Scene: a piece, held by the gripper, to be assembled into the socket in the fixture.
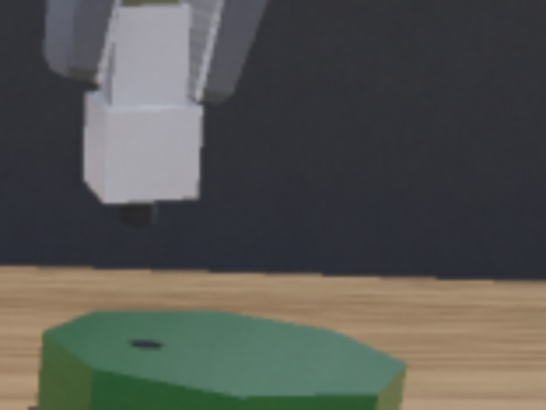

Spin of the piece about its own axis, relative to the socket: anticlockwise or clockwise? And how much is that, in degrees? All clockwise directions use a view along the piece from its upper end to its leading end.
Unclear from this view: somewhere between 16.0° clockwise and 28.0° anticlockwise. A closer look or another angle would help.
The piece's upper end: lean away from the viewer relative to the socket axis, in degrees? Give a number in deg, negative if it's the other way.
-10.5
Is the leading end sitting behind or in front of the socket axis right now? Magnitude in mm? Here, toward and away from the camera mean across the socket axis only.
Hard to tell from this view: somewhere between 12.0 mm in front and 2.0 mm in front. A closer look or another angle would help.
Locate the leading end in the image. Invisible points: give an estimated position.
(138, 222)
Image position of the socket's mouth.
(146, 344)
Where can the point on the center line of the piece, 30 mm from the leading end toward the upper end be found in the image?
(145, 8)
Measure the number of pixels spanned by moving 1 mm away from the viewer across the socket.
1.5
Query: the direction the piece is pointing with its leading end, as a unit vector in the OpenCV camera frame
[-0.01, 0.91, 0.42]
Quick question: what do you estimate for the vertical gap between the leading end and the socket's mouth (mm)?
18.9 mm
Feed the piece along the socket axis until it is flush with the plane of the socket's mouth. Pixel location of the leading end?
(126, 349)
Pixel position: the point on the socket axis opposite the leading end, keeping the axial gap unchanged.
(158, 219)
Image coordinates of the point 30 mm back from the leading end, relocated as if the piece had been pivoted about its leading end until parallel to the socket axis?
(159, 6)
